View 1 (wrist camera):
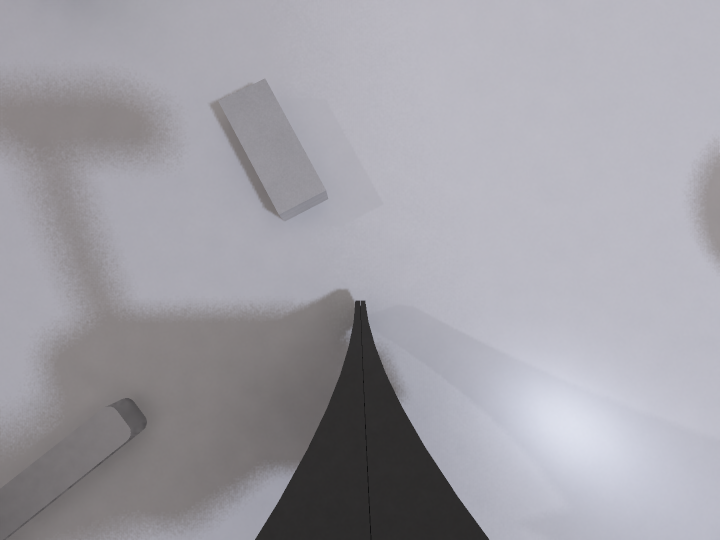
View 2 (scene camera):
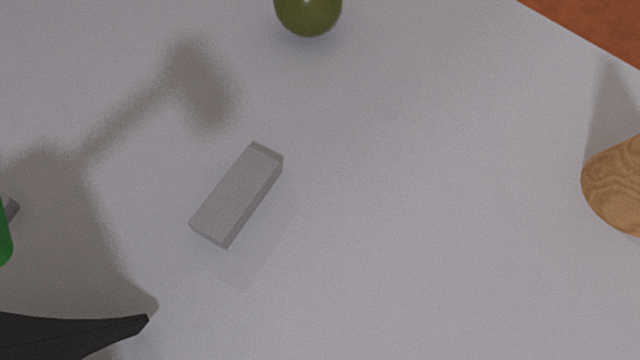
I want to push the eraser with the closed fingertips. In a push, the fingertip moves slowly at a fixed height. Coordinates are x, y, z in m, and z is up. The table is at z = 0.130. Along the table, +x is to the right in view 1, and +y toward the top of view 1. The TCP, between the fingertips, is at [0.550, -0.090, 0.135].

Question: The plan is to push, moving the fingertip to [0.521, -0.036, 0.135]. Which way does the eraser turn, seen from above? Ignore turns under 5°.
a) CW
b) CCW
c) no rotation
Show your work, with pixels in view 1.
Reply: The push goes from [359, 308] to [298, 191].
In view 1, it goes mostly up.
The center of mass is at [275, 152].
The push's line passes through the center of mass.
Pushing up, through the center of mass, slides it with almost no turn.
Answer: c

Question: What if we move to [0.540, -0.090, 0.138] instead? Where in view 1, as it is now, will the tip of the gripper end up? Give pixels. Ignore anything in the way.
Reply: [337, 309]

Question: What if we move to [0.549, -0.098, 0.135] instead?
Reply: [357, 328]

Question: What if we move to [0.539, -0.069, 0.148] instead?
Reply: [334, 261]

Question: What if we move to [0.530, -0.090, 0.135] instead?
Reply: [316, 308]
